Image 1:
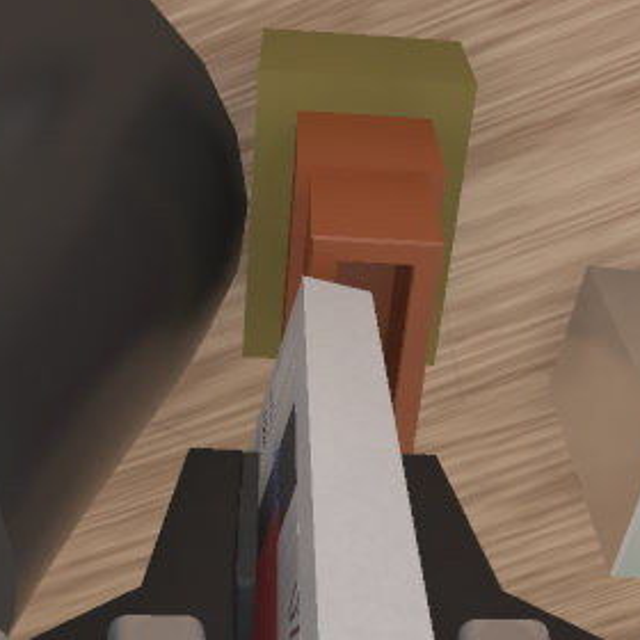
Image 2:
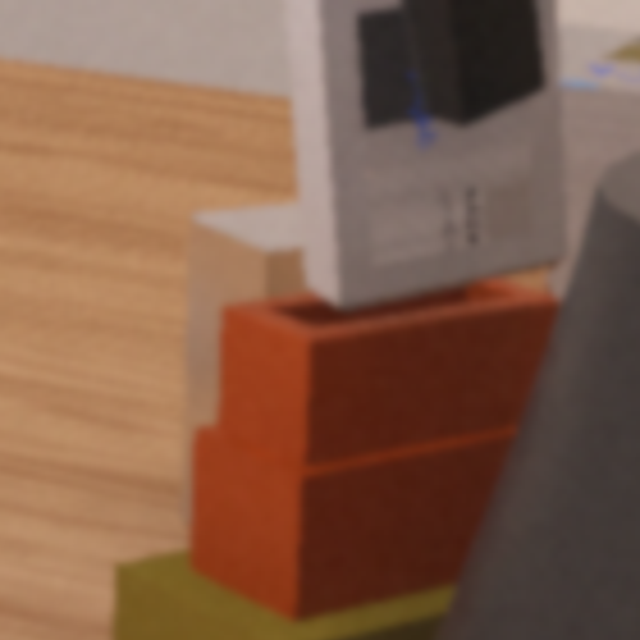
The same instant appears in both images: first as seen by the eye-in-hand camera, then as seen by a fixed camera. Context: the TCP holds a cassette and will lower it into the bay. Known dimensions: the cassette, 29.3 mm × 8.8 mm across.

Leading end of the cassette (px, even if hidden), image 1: [304, 379]
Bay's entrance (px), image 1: [364, 359]
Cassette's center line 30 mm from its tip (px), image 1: [310, 551]
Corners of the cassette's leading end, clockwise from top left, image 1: [309, 281], [359, 293], [299, 470], [251, 460]
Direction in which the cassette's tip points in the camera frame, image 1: [-0.07, -0.29, 0.96]
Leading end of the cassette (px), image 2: [438, 280]
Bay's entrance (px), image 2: [394, 300]
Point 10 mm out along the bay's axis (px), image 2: [398, 217]
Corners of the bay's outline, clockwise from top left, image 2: [265, 307], [466, 276], [518, 294], [316, 327]
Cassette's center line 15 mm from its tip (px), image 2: [431, 154]
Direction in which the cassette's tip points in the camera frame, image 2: [0.04, 0.93, 0.36]
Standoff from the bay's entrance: 4 mm
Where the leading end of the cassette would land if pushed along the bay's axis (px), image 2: [437, 316]
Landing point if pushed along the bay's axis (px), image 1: [304, 357]
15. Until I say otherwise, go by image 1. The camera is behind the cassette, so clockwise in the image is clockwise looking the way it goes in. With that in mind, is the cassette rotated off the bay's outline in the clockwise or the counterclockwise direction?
It's rotated off in the clockwise direction.
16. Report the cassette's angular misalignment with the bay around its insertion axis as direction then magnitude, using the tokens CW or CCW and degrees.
CW 12
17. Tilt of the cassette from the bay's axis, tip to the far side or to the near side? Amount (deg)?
Far side, 7°
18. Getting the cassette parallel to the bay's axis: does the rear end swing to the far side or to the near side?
Far side
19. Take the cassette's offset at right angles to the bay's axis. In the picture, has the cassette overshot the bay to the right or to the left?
It has overshot to the left.
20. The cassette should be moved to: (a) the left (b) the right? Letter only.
b
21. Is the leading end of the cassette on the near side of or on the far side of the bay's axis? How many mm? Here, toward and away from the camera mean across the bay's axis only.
Near side, 1 mm
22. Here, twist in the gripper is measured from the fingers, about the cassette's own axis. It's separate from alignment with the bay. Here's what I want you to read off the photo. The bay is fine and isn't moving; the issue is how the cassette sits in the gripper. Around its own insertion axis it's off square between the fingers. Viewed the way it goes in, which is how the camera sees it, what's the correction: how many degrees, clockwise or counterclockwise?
12 degrees counterclockwise
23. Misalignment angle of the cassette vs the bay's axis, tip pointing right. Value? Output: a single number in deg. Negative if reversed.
-2
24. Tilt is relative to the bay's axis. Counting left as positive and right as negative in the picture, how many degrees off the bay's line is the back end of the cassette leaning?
-2°
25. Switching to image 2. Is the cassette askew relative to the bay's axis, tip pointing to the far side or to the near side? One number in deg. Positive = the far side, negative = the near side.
4
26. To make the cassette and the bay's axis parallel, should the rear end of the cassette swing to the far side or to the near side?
Far side
